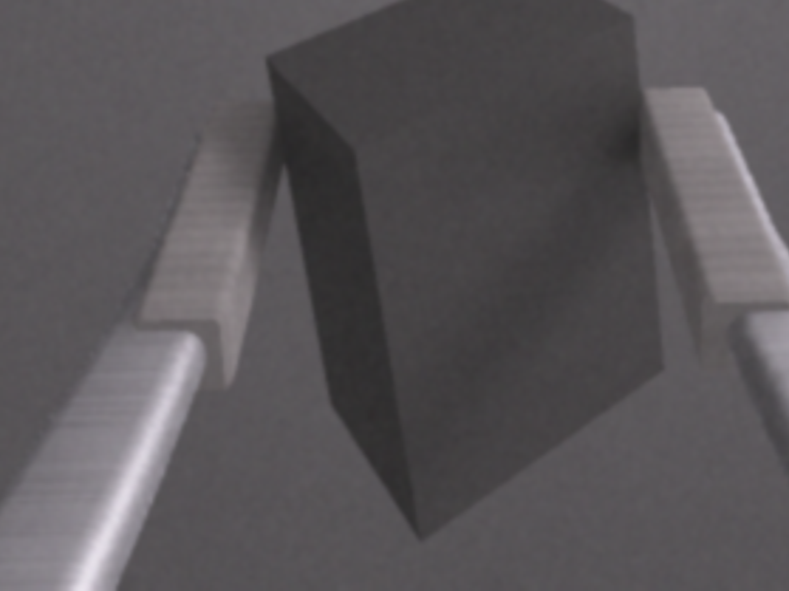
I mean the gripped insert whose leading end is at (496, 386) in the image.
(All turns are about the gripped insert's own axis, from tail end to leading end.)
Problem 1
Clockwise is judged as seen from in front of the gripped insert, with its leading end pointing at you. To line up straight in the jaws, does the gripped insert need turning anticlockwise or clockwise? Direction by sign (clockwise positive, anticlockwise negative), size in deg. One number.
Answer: -32
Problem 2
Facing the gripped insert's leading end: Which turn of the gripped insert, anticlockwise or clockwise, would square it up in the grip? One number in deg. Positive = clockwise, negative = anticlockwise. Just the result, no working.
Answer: -32
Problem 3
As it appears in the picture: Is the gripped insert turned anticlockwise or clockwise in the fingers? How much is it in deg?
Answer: Anticlockwise, 32°
